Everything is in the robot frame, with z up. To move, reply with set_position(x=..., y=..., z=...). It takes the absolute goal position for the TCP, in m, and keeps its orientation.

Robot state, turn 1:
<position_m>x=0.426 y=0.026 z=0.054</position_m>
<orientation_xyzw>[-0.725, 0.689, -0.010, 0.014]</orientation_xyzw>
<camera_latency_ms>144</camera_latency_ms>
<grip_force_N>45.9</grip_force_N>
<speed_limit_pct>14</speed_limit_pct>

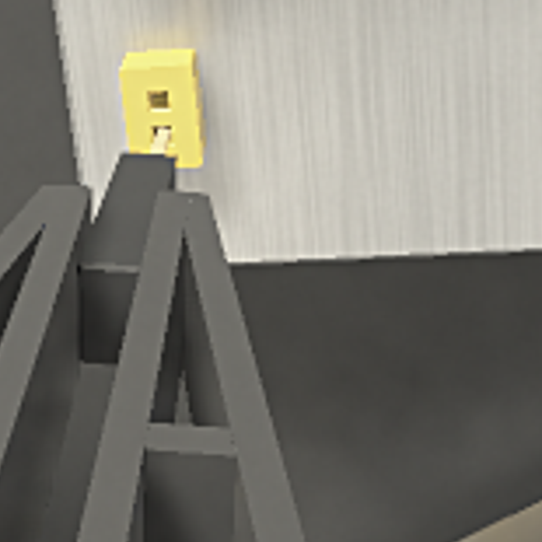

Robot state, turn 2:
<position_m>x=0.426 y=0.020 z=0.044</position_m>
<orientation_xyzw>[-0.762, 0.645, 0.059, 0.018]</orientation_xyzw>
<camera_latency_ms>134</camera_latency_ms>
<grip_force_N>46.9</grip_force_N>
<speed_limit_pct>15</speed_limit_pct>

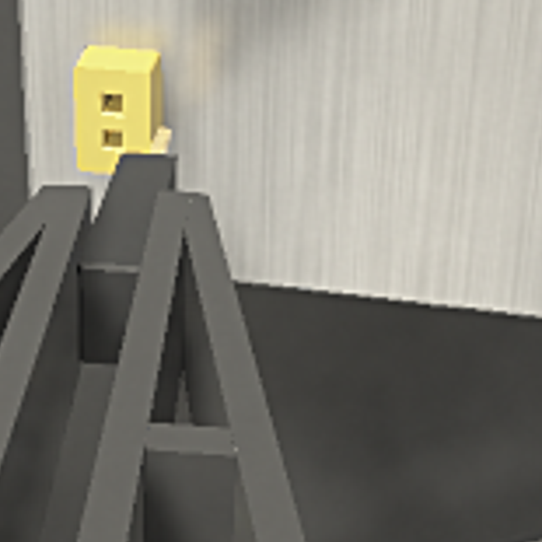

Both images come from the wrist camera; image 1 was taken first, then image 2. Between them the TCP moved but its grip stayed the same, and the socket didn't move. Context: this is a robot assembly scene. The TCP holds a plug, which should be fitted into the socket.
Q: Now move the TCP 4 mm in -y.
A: set_position(x=0.426, y=0.016, z=0.044)
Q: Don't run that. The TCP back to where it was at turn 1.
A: set_position(x=0.426, y=0.026, z=0.054)
